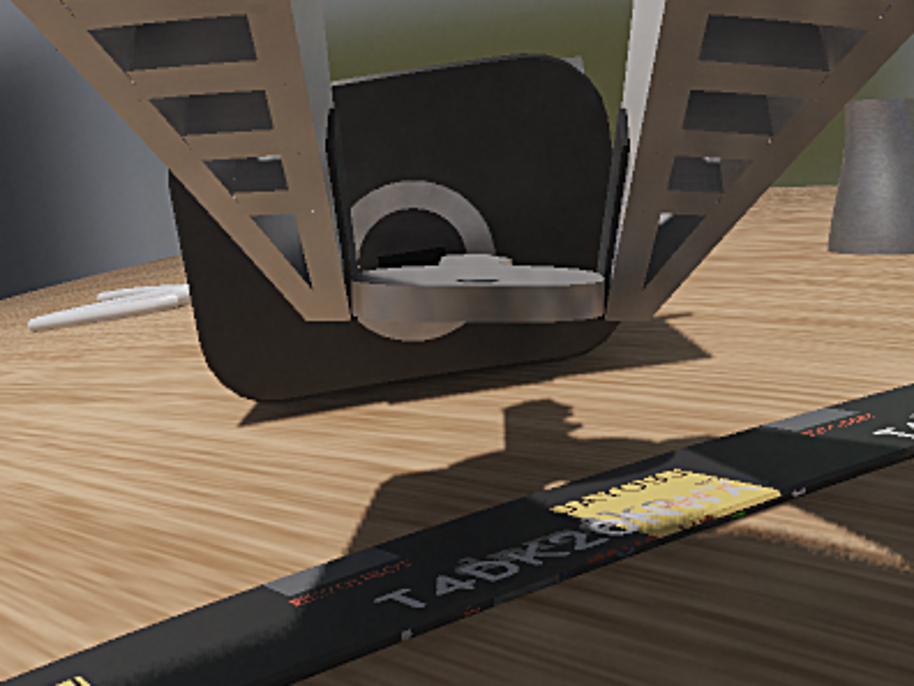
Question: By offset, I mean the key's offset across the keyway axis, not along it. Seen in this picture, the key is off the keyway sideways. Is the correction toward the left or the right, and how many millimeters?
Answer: Toward the left, 9 mm
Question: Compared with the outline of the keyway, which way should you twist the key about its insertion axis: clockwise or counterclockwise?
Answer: Twist it counterclockwise.
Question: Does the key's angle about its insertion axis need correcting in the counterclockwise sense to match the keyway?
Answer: Yes.
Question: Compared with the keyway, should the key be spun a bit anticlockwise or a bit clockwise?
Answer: anticlockwise
